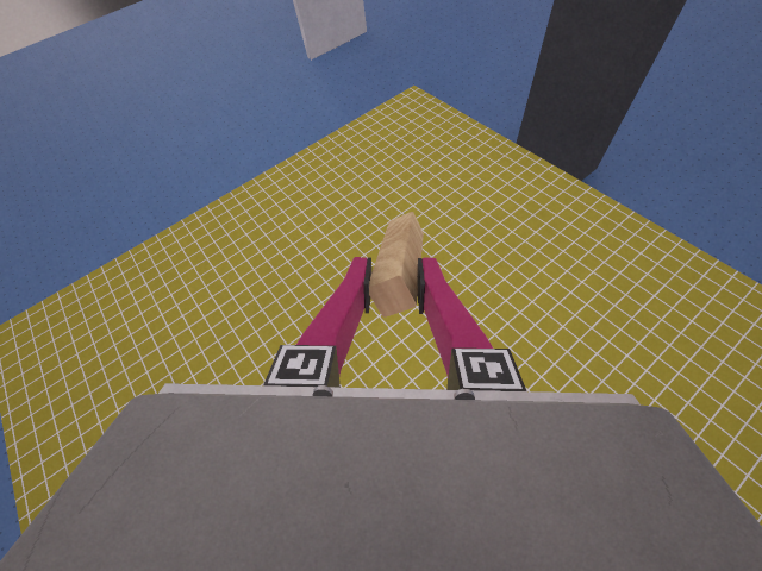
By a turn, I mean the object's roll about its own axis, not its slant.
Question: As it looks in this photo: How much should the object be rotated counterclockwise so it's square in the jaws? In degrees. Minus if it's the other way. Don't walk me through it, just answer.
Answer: -27

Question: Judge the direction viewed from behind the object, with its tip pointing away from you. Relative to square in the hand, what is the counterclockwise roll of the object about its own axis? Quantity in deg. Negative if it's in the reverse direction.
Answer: 27
